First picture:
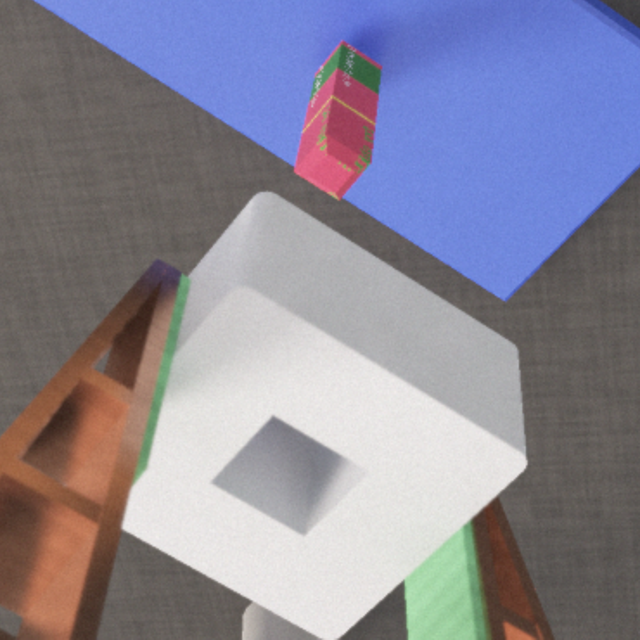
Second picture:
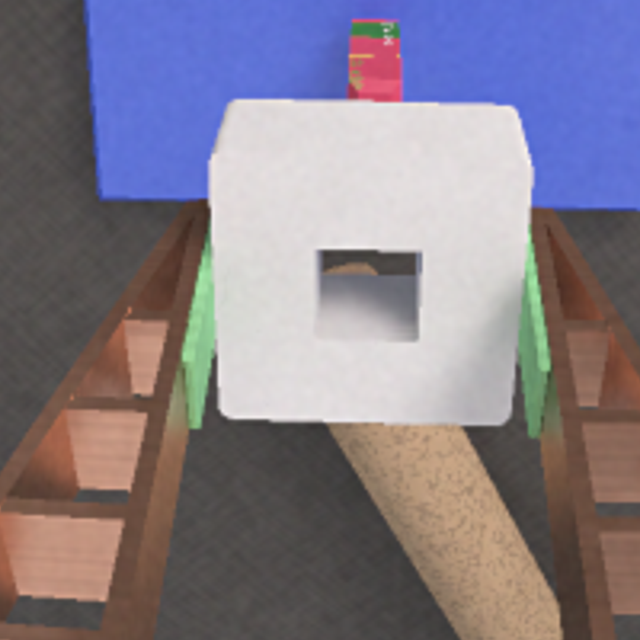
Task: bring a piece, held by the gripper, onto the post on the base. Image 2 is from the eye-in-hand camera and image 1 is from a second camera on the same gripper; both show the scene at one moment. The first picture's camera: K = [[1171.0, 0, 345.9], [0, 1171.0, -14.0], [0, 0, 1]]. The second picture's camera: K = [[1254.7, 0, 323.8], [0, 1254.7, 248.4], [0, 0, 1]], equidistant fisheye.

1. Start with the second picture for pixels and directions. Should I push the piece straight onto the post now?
Yes. It's lined up and straight, so push it straight on.
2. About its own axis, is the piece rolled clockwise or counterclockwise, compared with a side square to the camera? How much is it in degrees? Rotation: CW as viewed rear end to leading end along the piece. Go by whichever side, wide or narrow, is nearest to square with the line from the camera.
0°
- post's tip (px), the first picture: (331,173)
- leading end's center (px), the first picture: (306,366)
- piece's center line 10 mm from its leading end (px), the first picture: (296,431)
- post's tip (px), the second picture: (374,108)
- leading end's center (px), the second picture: (369,232)
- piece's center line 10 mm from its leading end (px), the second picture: (368,270)
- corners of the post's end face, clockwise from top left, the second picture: (358,92), (390,93), (389,123), (358,122)
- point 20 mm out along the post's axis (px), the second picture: (374,159)
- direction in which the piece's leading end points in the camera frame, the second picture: [0.04, -0.46, 0.89]
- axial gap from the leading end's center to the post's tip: 41 mm
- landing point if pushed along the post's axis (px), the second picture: (371,112)
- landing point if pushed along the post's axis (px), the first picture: (336,171)
